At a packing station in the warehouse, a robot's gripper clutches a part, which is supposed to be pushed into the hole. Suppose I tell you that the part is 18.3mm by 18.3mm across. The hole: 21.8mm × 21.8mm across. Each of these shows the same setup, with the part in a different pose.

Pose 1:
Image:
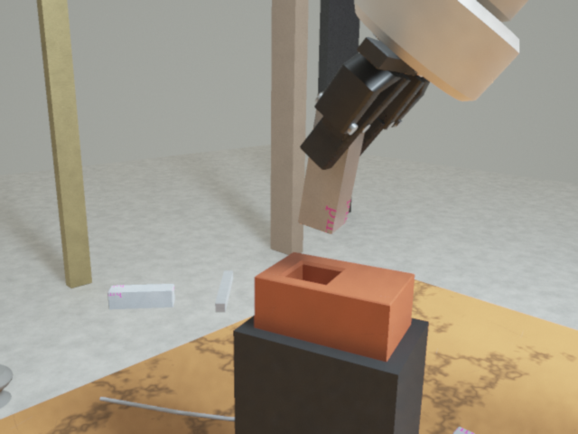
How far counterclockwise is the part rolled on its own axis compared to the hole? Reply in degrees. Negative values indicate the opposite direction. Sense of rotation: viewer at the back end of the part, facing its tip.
0

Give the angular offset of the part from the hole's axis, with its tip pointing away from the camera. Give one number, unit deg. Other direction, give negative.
9

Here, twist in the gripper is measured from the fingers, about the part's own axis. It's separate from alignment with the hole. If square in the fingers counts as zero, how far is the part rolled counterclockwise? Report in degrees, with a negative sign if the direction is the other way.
1

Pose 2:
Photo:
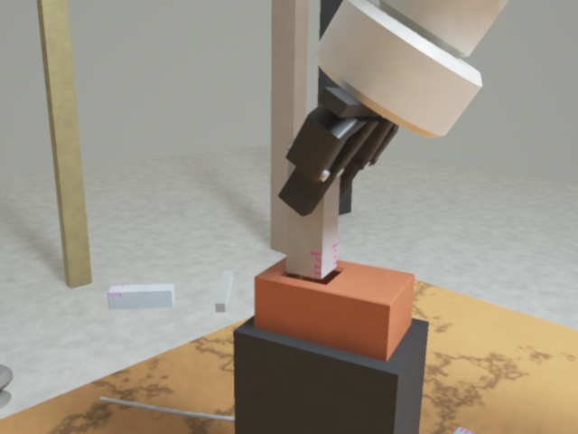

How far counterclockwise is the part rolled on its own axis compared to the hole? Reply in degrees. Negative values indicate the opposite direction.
0

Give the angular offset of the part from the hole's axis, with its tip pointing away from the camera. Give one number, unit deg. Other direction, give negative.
0

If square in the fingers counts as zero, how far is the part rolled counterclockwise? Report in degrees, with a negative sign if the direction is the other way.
0

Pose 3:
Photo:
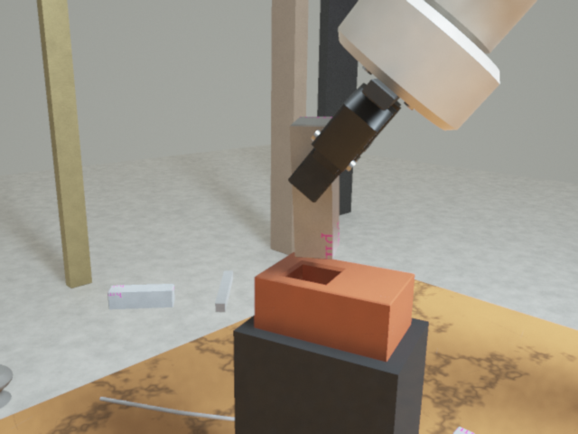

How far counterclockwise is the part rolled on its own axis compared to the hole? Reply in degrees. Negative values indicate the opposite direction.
13

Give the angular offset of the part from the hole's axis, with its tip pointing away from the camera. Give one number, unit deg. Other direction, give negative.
7

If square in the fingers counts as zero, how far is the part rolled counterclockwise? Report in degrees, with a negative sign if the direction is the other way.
0

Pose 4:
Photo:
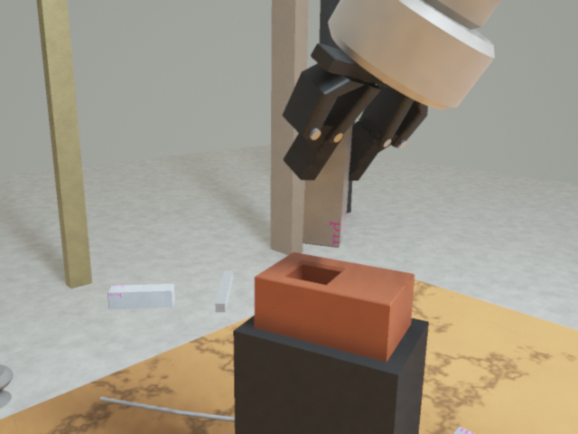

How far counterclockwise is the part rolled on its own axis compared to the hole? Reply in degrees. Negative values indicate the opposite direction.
13

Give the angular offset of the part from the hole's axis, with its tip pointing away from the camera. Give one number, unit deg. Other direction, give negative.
5

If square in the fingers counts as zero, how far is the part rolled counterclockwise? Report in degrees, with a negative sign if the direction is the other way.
29

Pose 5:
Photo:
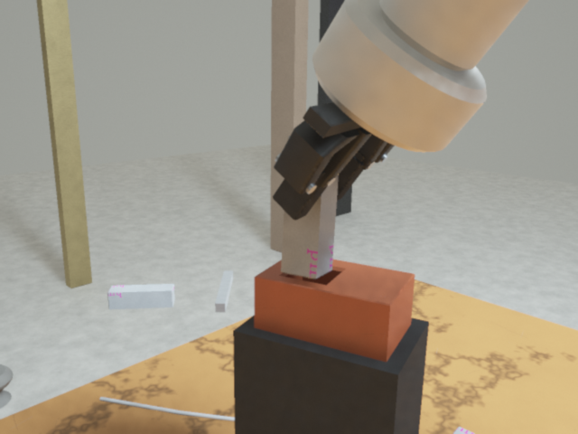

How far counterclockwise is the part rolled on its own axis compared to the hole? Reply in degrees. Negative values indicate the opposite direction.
-1

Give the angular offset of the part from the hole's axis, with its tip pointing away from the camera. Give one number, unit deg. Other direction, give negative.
-6

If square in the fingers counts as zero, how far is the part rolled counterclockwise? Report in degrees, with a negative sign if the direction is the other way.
7

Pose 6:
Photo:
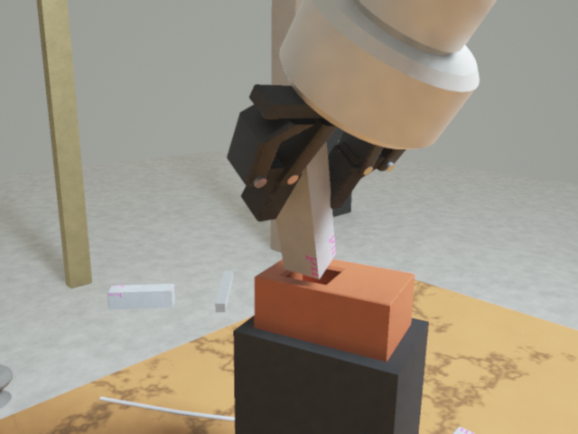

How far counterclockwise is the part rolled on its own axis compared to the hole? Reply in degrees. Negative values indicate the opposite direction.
-2

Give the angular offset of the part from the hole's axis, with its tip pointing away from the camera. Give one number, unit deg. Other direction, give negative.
23

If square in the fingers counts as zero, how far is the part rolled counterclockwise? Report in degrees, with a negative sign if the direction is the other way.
22

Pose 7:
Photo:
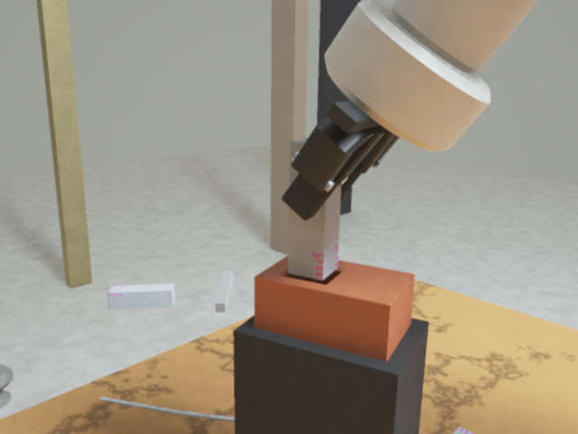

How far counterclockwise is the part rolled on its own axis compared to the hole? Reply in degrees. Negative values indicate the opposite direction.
0

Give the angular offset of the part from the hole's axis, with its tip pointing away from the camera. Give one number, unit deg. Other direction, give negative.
0

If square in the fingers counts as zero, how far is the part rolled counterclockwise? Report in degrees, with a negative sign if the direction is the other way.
0

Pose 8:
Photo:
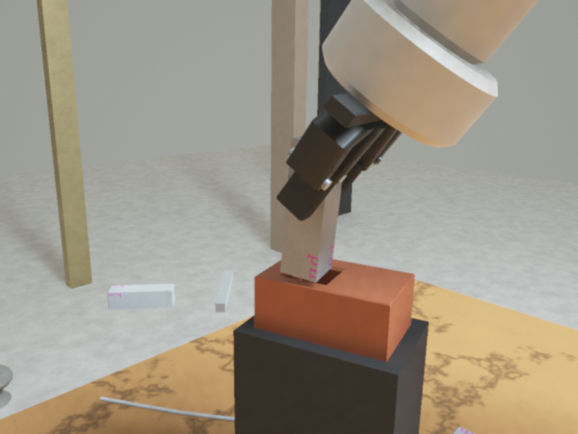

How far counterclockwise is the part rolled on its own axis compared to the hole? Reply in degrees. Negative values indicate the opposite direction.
0

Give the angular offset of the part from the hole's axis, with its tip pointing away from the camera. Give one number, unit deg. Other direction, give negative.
6

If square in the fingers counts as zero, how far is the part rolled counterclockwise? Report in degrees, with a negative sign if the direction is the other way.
0
